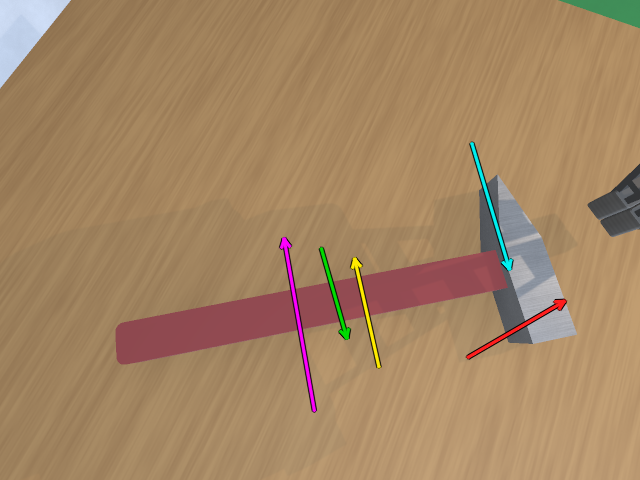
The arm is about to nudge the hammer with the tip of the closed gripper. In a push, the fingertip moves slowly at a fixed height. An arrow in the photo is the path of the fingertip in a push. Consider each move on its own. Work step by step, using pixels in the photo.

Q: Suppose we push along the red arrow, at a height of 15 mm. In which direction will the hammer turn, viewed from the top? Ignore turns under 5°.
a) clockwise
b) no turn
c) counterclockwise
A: Center of mass: (492, 276)
Path: (468, 357) to (564, 301)
Looking along the push, its line passes 27 mm right of the center of mass.
Pushing on the right turns it counterclockwise.
Answer: c

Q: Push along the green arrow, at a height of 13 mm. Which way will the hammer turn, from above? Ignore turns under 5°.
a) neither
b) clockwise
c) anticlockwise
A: Center of mass: (492, 276)
Path: (321, 248) to (346, 337)
Looking along the push, its line passes 83 mm right of the center of mass.
Pushing on the right turns it counterclockwise.
Answer: c
